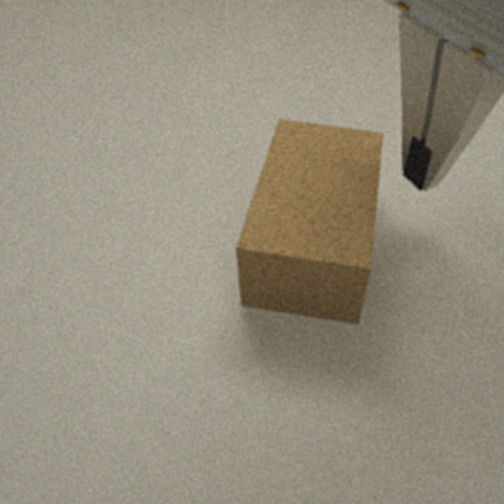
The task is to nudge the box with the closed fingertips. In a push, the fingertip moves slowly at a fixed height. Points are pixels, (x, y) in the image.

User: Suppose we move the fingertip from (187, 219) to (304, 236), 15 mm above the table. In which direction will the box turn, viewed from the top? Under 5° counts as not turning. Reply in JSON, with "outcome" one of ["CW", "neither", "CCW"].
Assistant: {"outcome": "CCW"}
